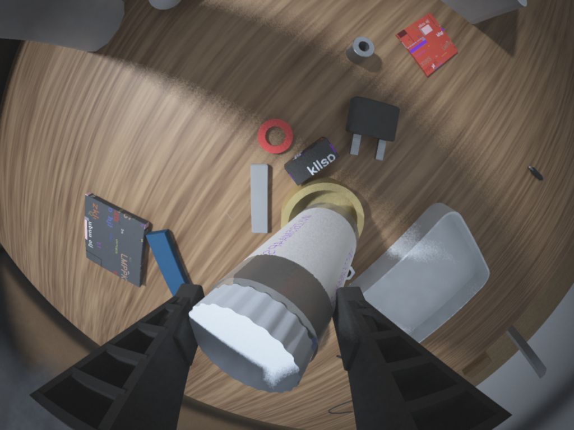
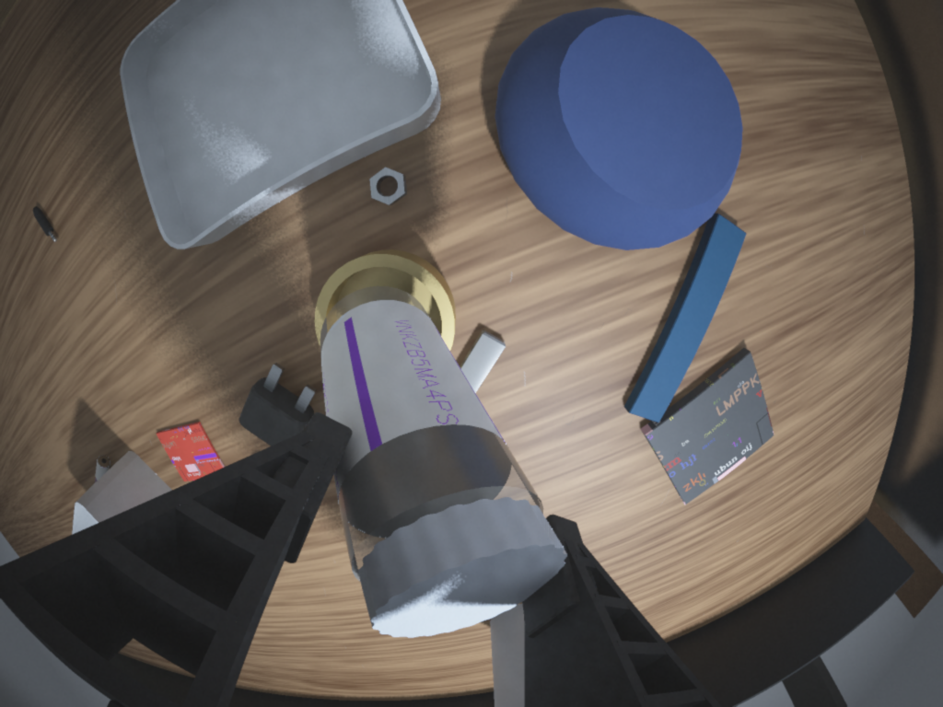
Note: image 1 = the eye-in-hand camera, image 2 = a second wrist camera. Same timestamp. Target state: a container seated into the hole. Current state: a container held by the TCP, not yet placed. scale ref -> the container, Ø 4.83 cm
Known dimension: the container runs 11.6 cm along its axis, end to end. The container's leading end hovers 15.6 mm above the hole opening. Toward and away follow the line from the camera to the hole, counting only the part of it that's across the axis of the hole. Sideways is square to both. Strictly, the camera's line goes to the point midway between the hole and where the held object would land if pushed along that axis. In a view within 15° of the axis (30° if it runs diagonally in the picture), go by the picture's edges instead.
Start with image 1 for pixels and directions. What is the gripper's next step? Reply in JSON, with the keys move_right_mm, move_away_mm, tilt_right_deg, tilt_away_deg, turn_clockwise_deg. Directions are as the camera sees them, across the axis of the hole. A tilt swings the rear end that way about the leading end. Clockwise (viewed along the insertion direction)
{"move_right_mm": 0.3, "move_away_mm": -0.3, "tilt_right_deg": 21, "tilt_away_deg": 12, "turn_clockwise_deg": 0}
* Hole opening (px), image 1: (323, 224)
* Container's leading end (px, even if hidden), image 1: (326, 233)
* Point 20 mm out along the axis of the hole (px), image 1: (327, 235)
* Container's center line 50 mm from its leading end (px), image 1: (303, 266)
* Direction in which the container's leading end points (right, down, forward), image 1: [0.40, -0.30, 0.87]
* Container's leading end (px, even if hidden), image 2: (375, 336)
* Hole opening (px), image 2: (382, 326)
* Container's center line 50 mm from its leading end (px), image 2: (400, 412)
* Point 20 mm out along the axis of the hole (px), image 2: (372, 340)
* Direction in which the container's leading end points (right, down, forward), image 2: [-0.36, -0.53, 0.77]
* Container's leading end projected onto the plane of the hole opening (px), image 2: (382, 326)
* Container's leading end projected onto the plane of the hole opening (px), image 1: (323, 224)
